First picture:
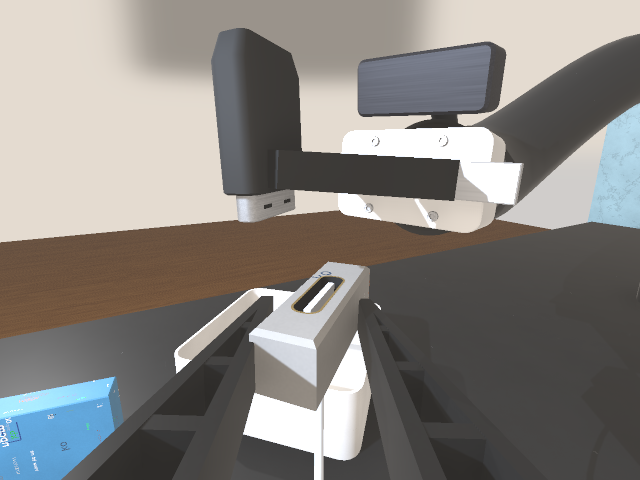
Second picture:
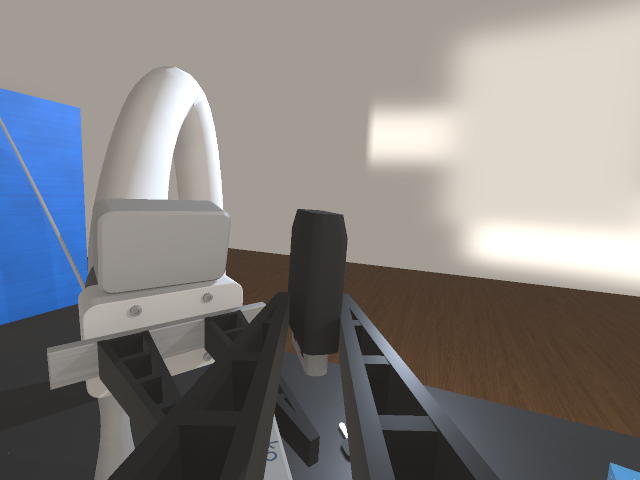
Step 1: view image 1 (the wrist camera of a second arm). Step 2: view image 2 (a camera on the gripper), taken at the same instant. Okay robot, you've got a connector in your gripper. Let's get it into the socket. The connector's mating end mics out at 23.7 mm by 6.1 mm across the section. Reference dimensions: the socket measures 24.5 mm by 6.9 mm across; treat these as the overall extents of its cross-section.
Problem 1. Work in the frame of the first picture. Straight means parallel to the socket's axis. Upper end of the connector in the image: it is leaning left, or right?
left
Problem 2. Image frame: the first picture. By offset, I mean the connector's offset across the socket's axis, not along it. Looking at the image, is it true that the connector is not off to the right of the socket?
Yes
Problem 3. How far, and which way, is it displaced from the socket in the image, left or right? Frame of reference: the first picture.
13.9 mm left
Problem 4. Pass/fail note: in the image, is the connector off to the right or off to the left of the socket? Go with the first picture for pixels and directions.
Off to the left
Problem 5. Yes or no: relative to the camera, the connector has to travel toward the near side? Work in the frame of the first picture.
Yes
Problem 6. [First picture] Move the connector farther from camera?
No
